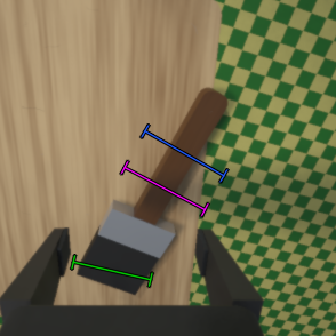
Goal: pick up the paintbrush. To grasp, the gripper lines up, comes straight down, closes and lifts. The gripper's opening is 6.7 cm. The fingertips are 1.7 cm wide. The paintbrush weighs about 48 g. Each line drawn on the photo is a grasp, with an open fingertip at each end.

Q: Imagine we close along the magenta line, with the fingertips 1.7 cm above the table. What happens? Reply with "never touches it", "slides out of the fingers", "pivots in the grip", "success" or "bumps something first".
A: never touches it
